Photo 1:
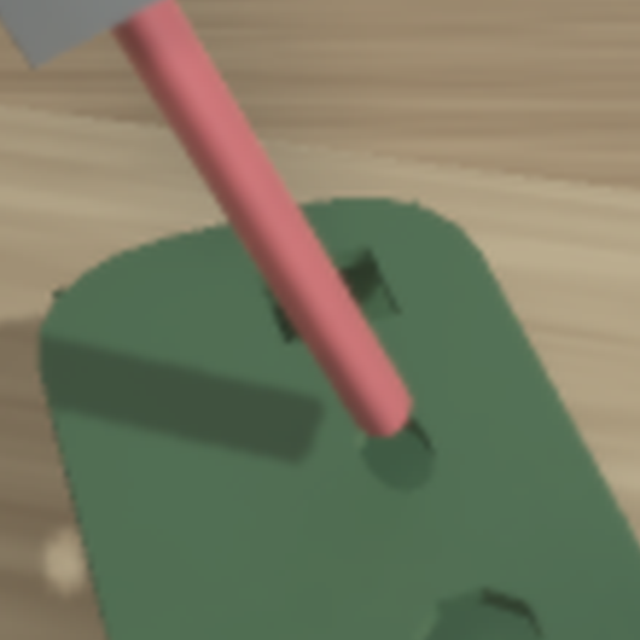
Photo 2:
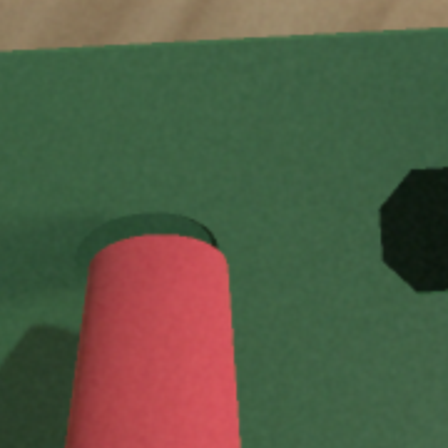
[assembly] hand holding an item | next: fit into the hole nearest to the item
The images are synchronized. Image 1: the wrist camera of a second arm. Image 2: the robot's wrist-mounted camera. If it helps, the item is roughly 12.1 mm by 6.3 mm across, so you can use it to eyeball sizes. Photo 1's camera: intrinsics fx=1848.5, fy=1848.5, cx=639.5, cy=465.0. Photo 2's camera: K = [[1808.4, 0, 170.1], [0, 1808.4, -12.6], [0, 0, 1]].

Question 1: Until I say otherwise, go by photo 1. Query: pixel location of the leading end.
(379, 405)
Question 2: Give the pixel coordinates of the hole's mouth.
(396, 448)
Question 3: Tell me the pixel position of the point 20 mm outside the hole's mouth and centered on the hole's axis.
(373, 304)
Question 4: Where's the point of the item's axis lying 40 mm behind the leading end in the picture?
(182, 80)
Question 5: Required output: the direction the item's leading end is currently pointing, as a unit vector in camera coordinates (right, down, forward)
[0.37, 0.72, 0.58]
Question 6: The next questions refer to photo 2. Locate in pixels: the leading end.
(158, 268)
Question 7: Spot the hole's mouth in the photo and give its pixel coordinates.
(147, 253)
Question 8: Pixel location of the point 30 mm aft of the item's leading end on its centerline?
(153, 427)
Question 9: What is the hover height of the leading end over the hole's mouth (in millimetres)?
6.3 mm
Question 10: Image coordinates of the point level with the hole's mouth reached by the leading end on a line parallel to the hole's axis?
(143, 264)
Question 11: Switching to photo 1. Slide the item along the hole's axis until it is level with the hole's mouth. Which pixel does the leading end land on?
(386, 448)
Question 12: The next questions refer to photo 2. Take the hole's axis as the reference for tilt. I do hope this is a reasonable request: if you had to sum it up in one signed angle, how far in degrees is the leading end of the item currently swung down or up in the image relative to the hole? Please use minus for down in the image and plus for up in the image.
+18°
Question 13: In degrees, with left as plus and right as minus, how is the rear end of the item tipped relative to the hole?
+12°
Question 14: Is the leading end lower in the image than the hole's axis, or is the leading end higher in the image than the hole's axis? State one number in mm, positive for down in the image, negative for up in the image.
0.9
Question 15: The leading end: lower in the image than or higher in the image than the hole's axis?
Lower
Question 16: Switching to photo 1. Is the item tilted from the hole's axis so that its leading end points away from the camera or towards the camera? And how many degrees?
Towards, 10°
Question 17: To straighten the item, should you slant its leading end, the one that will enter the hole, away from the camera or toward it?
away
